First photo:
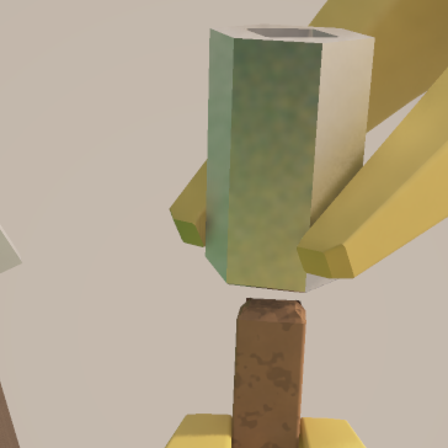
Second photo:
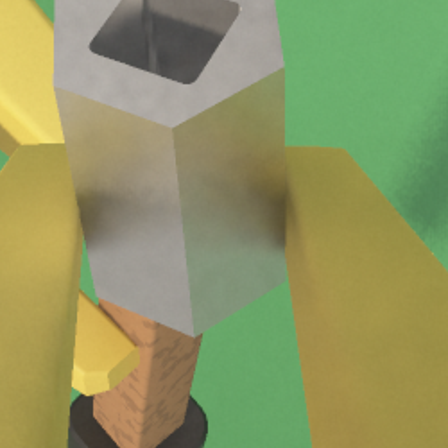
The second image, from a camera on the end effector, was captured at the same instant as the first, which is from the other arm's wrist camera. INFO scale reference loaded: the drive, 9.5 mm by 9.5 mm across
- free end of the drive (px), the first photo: (272, 303)
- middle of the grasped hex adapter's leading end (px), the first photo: (277, 266)
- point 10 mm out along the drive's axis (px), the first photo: (276, 232)
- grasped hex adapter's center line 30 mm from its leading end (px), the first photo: (289, 48)
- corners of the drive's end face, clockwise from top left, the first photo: (246, 296), (300, 299), (300, 310), (243, 307)
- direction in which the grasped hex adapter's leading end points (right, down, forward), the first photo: [-0.03, 0.91, 0.41]
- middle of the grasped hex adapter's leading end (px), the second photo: (187, 244)
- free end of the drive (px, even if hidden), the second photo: (162, 235)
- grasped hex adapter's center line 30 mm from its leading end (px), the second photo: (167, 43)
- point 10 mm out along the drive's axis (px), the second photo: (168, 190)
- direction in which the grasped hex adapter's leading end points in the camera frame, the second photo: [0.06, 0.69, 0.72]
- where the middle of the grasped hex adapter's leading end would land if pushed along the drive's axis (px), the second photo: (184, 264)
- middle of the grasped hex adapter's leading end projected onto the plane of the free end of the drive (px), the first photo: (276, 298)

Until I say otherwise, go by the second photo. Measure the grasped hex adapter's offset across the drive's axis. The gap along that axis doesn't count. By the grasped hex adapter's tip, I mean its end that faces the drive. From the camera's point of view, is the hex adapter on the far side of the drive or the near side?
The near side

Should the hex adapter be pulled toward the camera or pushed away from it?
pushed

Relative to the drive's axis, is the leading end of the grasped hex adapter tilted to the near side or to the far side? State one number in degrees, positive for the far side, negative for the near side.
-7

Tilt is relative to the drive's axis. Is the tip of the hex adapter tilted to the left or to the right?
The tip is tilted to the right.

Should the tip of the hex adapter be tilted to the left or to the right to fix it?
The tip should be tilted to the left.

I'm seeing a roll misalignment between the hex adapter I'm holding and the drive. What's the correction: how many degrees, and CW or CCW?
22° CW

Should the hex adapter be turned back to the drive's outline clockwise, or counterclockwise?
clockwise
